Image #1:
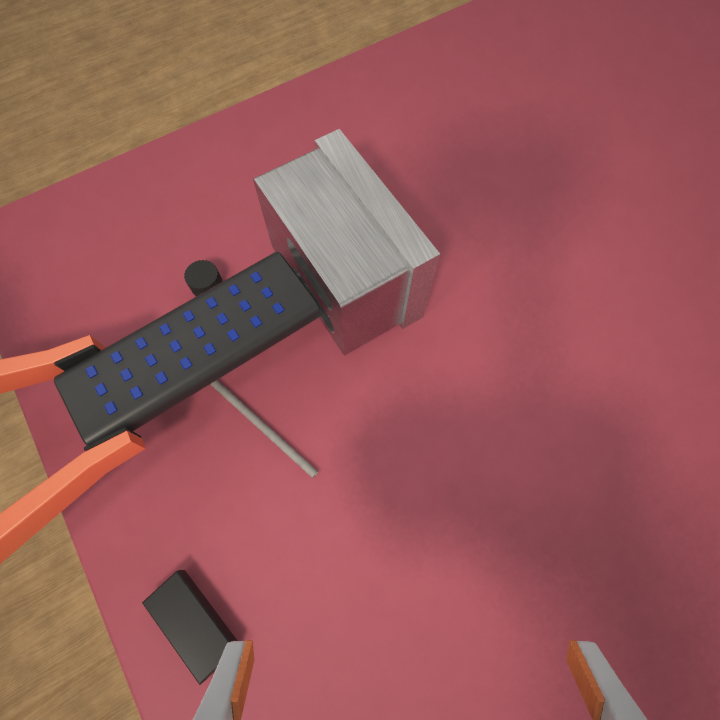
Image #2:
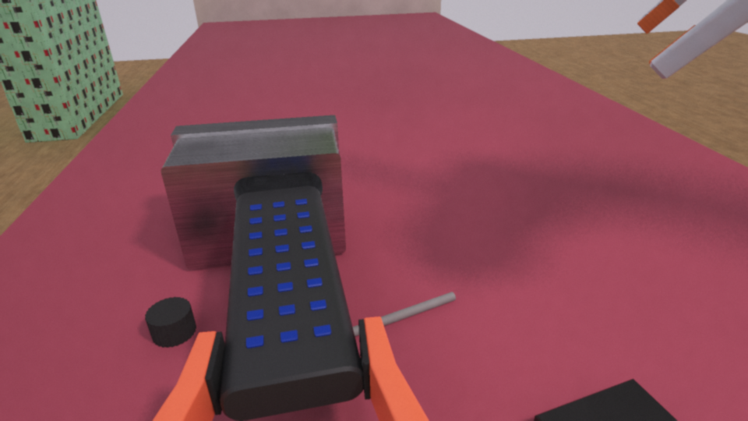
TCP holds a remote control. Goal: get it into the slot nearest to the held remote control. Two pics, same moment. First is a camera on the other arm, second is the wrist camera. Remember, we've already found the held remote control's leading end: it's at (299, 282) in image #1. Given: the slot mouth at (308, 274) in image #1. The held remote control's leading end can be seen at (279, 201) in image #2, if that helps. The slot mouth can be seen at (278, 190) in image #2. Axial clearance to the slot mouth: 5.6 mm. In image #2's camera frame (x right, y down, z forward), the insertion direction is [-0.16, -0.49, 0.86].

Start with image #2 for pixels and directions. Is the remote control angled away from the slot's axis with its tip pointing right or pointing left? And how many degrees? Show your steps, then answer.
Tip at (279, 201)
50 mm back along its center line: (284, 259)
If it were straight, that would be at (277, 260)
The difference has a component of 6.5 px right
At about 2.55 px/mm, that's 6.5 / 2.55 = 2.5 mm
Its back end leans asin(2.5 / 50) = 3° that way, so its tip points left
So: Left, 3°
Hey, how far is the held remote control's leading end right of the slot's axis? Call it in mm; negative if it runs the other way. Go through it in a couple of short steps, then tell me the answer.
Tip at (279, 201), slot at (278, 190)
Gap along the axis ≈ 5.6 mm
Pushed straight in, it lands at (279, 196)
Its miss has a component of 0.8 px right
Scale that way ≈ 2.05 px/mm
Offset = 0.8 / 2.05 = 0.4 mm
So: 0.4
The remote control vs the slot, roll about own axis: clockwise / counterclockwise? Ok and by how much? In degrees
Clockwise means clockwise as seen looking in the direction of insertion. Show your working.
Across its tip, its midline runs from (238, 206) to (318, 197)
Matched to the slot, that would run from (238, 206) to (318, 197)
So it's rolled about 0°
So: 0°
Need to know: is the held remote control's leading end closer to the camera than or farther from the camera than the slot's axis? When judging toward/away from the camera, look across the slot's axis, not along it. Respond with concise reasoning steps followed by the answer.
Image #2: tip at (279, 201), slot at (278, 190)
Image #1: tip at (299, 282), slot at (308, 274)
Let g be the gap along the axis, d the offset away from image #2's camera, and s the offset to the right in image #2
s ≈ 0.4 mm
In image #2 it looks 5.5 mm out along the axis: 0.45 g + 0.89 d = 5.5
In image #1 it looks 6.0 mm out along the axis: 0.98 g + 0.17 d - 0.07 s = 6.0
Solving: g = 5.6 mm, d = 3.4 mm
So: Farther
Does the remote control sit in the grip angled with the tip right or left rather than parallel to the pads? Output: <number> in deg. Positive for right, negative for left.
-6
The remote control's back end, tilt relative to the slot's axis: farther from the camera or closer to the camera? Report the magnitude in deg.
Closer, 1°
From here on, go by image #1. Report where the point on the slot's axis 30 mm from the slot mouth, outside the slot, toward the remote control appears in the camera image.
(254, 303)
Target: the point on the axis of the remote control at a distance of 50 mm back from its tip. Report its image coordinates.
(209, 335)
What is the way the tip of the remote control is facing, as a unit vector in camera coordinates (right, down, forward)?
[0.82, -0.53, 0.21]
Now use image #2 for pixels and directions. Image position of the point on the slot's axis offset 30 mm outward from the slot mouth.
(277, 221)
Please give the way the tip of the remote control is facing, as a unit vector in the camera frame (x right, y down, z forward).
[-0.21, -0.48, 0.85]
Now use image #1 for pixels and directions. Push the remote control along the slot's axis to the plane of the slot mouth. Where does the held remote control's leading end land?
(309, 277)
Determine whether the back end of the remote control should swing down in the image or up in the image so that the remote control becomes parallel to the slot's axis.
Up
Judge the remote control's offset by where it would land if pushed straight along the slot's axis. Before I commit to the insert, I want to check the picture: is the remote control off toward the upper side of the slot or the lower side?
It's off toward the lower side in the picture.
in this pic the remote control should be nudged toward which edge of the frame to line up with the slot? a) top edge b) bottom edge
a
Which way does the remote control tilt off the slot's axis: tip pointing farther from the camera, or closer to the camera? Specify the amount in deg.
Farther, 2°
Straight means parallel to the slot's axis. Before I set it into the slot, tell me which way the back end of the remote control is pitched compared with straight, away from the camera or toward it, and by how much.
Toward the camera by 2°
